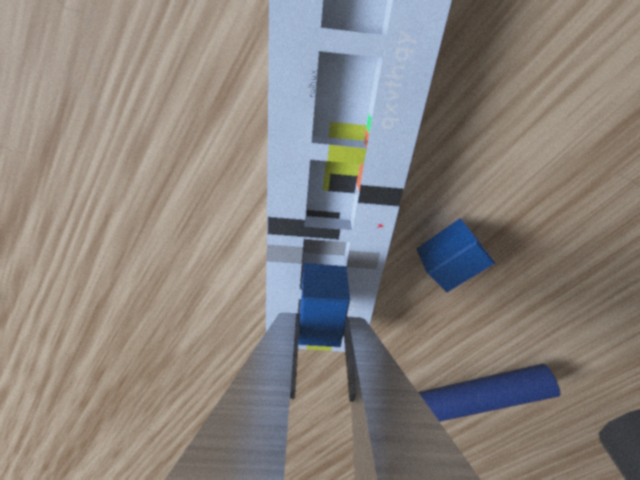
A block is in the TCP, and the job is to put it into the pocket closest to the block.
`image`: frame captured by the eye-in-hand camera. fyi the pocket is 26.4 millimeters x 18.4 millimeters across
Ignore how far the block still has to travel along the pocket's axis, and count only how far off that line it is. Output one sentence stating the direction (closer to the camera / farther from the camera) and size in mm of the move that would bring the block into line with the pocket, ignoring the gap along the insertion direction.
Move it 4.3 mm closer to the camera.

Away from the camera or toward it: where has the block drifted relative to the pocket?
Away from it

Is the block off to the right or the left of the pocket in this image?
The left

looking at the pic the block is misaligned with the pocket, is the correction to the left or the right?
to the right

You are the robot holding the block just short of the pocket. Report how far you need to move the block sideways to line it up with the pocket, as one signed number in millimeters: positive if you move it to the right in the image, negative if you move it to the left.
+0.7 mm
